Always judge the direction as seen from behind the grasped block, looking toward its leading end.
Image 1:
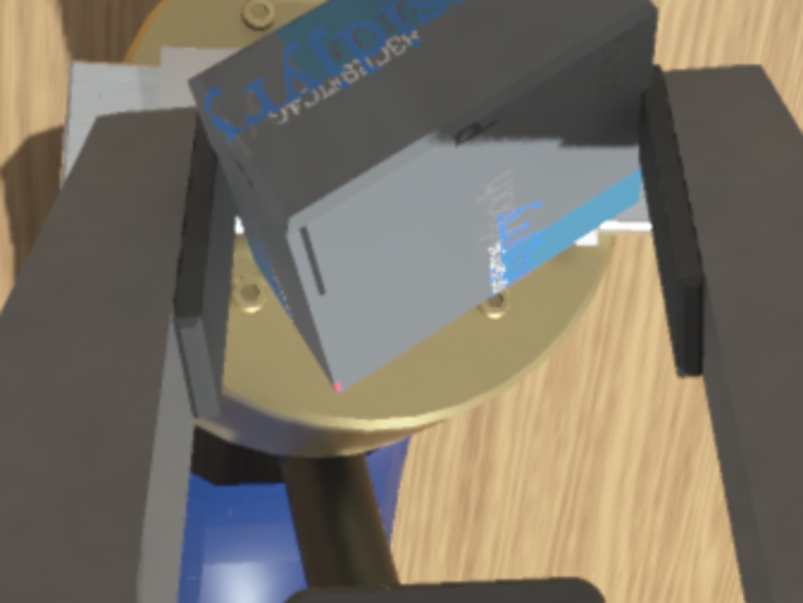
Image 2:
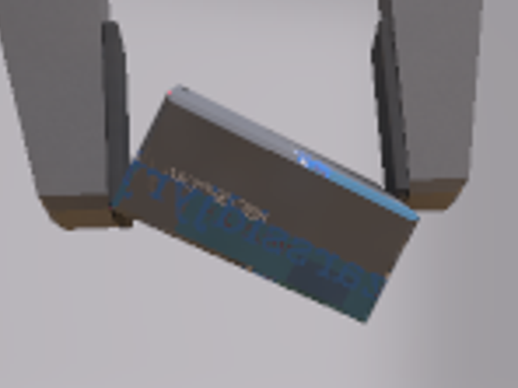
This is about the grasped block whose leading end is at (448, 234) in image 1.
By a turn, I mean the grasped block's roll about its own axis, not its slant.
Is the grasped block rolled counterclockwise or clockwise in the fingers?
counterclockwise

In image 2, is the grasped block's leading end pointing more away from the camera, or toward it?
toward

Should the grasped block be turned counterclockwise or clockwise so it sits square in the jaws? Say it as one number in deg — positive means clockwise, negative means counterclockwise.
29
